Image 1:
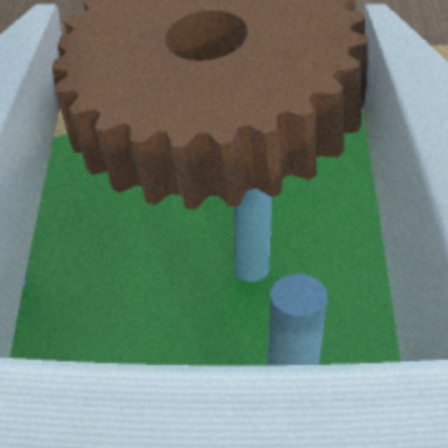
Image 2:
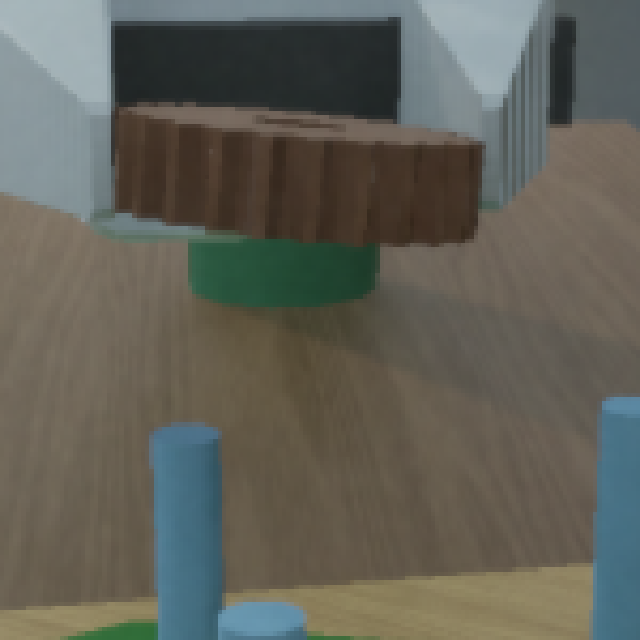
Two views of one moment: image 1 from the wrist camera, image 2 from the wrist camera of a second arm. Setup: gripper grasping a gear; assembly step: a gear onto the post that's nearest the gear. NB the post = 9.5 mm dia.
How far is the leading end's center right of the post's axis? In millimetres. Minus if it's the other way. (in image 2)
14.6
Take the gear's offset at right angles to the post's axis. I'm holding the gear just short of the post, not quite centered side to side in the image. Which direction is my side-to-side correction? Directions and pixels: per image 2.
Leftward.
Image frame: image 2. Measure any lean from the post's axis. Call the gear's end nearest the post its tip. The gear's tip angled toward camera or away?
toward
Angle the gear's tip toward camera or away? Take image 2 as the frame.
away
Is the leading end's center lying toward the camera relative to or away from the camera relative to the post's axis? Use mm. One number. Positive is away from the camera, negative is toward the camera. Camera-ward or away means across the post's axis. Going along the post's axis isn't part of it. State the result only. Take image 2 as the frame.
-11.6
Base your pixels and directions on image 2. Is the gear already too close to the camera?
Yes
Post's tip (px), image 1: [298, 294]
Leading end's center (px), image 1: [215, 96]
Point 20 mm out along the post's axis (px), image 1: [305, 208]
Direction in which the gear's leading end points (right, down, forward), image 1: [0.11, 0.82, 0.57]
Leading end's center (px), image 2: [291, 218]
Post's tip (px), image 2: [185, 434]
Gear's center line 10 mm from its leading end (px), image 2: [298, 140]
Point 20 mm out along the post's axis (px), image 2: [181, 293]
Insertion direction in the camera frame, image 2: [0.00, 0.95, 0.32]
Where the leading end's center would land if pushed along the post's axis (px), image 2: [293, 459]
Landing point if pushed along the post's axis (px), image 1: [216, 243]
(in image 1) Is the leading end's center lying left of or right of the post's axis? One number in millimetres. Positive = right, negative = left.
-14.5
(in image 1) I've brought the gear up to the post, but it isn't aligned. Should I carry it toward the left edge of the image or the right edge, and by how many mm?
The right edge, 14.5 mm
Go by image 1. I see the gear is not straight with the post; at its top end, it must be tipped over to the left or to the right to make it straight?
It must be tipped to the right.
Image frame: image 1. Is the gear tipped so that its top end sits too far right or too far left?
left
